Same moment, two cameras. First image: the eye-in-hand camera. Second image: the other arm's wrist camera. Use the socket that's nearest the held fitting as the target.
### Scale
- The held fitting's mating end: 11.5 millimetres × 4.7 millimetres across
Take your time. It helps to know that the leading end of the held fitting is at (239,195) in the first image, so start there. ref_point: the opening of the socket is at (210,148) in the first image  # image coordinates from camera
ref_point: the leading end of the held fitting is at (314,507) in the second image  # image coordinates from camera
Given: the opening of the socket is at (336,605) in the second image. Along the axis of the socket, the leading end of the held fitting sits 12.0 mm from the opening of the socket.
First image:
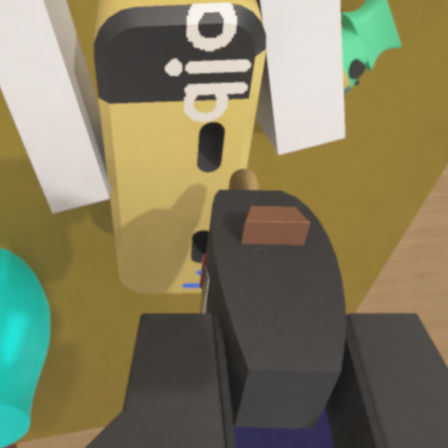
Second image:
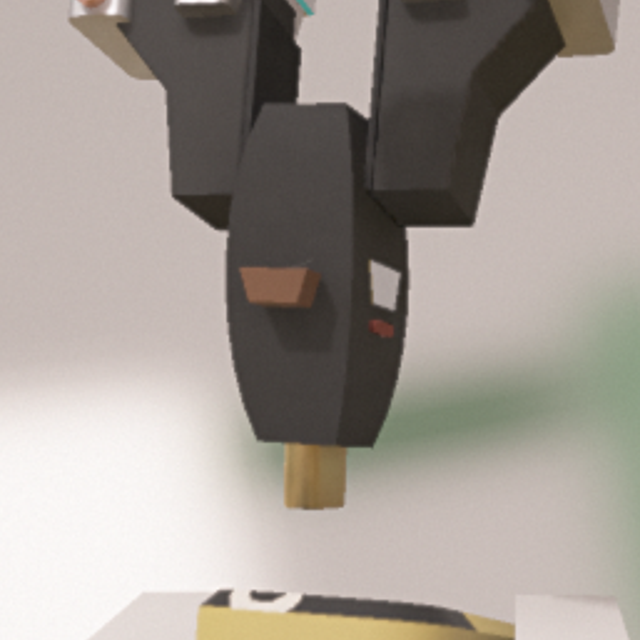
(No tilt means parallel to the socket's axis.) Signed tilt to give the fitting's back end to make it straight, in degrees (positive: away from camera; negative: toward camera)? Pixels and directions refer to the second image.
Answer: +10°
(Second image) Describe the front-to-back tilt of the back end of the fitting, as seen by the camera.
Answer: Leaning toward the camera
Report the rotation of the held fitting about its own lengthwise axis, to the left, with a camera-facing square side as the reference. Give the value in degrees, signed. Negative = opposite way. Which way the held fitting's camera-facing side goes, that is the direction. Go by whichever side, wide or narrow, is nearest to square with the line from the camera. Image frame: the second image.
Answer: 25
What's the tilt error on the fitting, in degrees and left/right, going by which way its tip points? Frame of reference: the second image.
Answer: 3° right
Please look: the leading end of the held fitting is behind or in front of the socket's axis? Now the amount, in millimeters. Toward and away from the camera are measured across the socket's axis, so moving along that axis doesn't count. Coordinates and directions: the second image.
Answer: behind, 3 mm
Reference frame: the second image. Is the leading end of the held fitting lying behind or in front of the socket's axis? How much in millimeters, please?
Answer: behind, 3 mm
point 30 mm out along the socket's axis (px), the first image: (225,267)
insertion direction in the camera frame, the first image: [0.00, -0.82, 0.58]
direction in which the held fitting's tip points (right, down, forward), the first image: [0.03, -0.70, 0.71]
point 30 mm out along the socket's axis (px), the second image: (356,359)
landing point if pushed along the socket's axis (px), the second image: (307,603)
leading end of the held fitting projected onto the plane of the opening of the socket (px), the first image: (232,153)
